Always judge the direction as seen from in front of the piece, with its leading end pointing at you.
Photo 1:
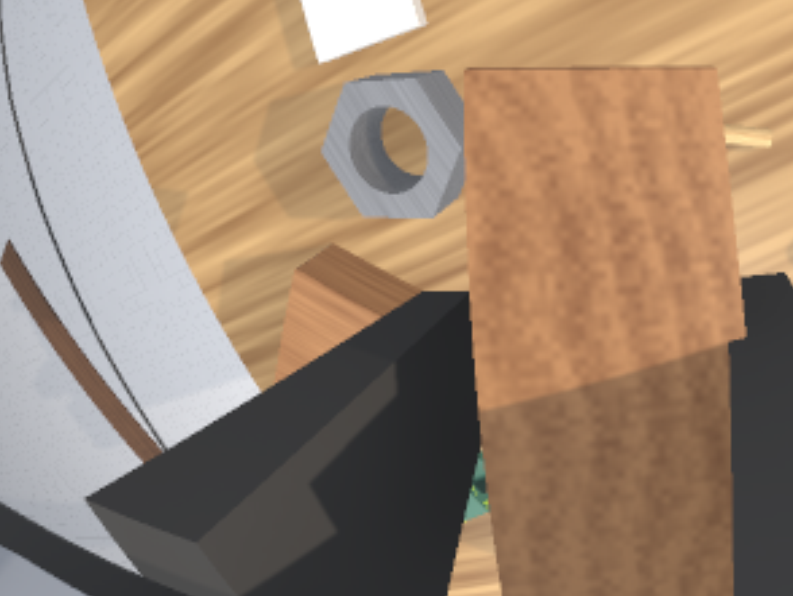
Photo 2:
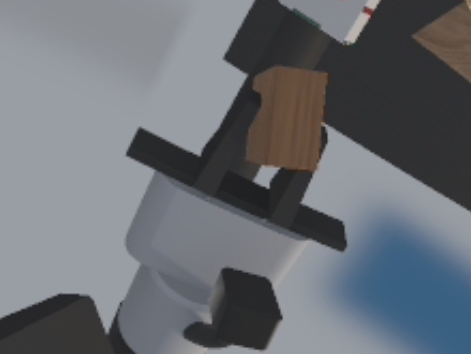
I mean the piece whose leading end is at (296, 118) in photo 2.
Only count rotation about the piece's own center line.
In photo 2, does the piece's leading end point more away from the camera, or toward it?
Toward
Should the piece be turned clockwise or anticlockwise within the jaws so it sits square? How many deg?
19.3 degrees clockwise
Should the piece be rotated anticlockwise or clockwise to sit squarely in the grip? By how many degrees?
19.3 degrees clockwise
